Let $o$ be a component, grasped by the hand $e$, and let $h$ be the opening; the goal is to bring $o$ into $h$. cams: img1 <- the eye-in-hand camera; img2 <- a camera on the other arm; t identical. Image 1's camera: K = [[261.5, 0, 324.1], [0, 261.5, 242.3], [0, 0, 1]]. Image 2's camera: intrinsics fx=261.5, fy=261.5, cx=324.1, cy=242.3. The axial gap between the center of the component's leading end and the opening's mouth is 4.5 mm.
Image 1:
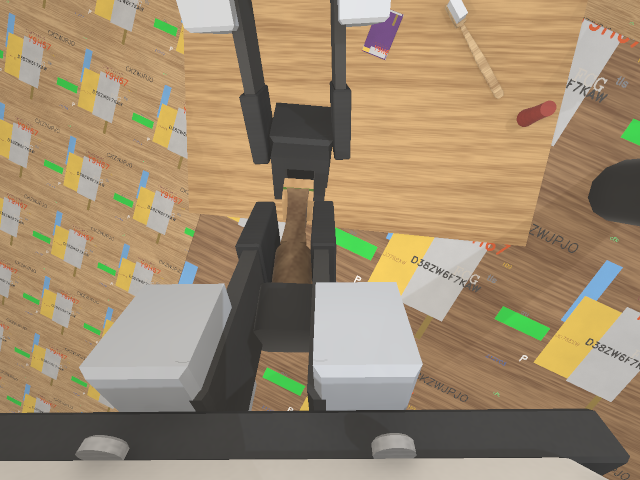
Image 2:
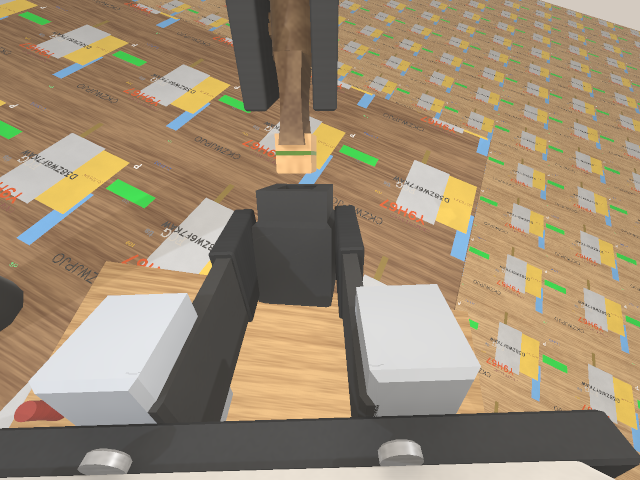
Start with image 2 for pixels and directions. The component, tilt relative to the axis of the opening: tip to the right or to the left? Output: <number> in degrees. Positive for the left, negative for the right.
0
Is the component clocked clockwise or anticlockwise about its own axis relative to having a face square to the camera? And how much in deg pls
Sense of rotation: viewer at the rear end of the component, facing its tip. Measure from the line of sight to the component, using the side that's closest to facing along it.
clockwise, 12 degrees
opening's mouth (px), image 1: (299, 181)
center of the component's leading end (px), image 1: (299, 189)
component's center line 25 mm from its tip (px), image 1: (294, 244)
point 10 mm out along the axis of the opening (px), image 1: (298, 200)
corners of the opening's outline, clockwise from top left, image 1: (284, 168), (314, 170), (313, 192), (285, 191)
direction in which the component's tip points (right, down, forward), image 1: [0.00, -0.81, 0.59]
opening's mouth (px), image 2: (298, 187)
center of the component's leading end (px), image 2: (297, 172)
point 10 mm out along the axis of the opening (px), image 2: (297, 153)
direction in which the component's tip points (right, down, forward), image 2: [0.00, 0.95, 0.32]
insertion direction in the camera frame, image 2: [0.00, 0.95, 0.31]
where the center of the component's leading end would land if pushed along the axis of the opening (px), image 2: (298, 187)
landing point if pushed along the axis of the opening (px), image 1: (299, 181)
